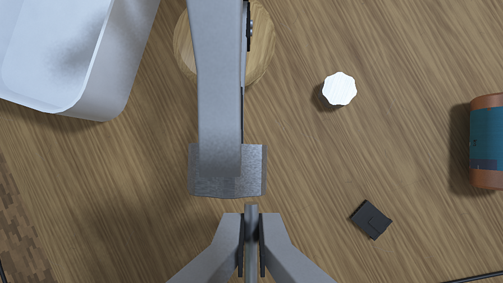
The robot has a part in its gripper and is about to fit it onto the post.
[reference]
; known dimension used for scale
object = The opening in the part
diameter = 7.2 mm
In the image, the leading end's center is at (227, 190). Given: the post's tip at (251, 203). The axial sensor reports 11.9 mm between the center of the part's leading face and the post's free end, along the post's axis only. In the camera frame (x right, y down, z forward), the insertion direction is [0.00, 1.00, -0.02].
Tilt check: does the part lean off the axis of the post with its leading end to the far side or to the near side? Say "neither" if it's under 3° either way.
neither
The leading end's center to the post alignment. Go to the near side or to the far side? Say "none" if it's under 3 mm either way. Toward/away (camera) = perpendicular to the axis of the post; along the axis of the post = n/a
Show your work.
Leading end at (227, 190), post at (251, 203)
Gap along the axis ≈ 11.9 mm
Pushed straight on, it lands at (227, 225)
Its miss has a component of 21.7 px to the near side
Scale that way ≈ 0.71 px/mm
Offset = 21.7 / 0.71 = 30.6 mm
Answer: far side
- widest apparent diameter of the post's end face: 14 px
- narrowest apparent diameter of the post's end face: 4 px
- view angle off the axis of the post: 76°
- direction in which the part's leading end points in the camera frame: [-0.02, 1.00, -0.04]
